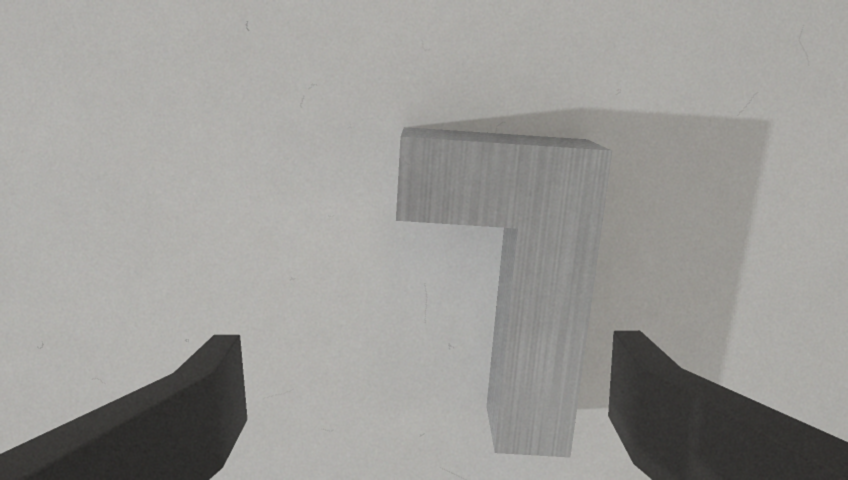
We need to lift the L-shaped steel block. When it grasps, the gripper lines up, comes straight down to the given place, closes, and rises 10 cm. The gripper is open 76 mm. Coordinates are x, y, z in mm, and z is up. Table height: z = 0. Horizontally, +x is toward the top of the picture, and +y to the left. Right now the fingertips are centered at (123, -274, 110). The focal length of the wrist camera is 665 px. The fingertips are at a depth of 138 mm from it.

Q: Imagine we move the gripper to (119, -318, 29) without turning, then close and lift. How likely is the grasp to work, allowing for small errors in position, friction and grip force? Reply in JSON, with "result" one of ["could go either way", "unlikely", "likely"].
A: {"result": "could go either way"}
